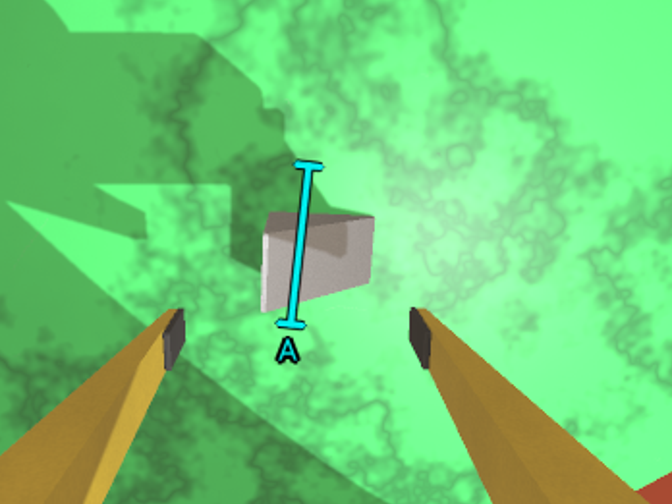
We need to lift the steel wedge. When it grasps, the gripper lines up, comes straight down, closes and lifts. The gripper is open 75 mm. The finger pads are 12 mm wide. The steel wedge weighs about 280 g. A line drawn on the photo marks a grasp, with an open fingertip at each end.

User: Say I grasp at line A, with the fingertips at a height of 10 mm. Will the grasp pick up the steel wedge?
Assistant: Yes.
